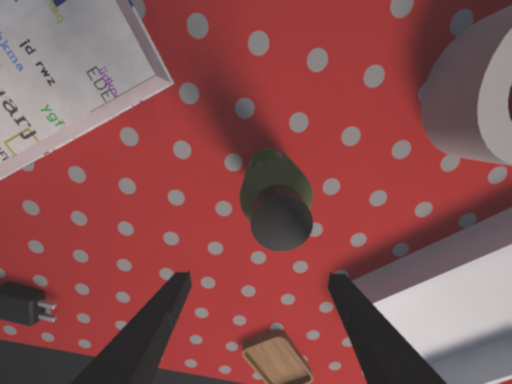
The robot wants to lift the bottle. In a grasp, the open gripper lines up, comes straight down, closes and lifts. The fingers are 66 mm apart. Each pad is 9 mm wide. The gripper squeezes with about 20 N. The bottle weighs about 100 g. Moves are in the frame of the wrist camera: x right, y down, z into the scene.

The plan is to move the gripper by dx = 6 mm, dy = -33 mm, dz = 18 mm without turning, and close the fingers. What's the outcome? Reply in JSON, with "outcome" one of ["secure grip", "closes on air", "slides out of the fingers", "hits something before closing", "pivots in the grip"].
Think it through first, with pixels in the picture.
Open fingertips: (210, 207) and (327, 207)
Their height above the table: 86 mm
Way in: clear.
The fingers overlap it by 25 mm from their tips.
Width at the pads: 35 mm
Once gripped, the pads press on it about 30° from head-on.
Weight: about 100 g
Center of mass: (272, 185), 2 mm horizontally from the middle of where it's gripped
The pads can hold that.
Answer: {"outcome": "secure grip"}
